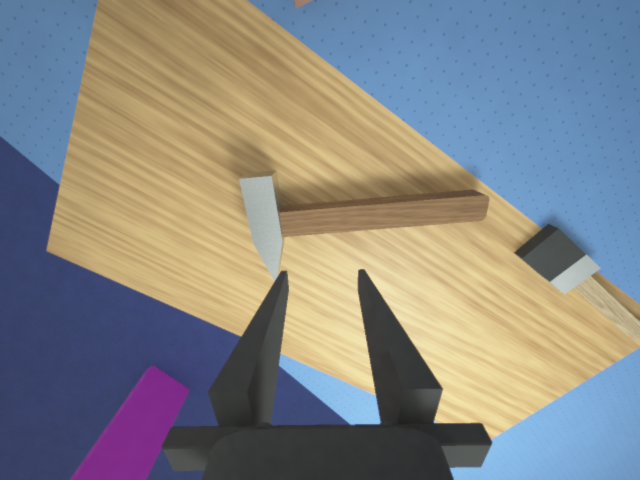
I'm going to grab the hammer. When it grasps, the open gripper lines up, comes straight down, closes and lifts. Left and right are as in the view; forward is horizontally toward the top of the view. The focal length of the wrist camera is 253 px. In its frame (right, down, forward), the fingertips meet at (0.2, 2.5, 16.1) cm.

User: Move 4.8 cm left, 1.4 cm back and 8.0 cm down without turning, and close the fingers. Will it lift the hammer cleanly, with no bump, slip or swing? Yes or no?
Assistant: Yes

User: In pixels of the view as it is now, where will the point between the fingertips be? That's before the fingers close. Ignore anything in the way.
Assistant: (270, 244)

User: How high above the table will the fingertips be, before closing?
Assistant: 1.2 cm

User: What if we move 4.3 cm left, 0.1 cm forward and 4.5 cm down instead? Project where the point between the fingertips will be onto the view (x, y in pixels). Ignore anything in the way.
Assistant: (267, 246)

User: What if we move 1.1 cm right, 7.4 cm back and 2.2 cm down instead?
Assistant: (335, 338)

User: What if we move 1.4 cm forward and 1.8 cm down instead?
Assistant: (322, 247)

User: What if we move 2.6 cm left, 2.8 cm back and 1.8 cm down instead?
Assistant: (288, 296)
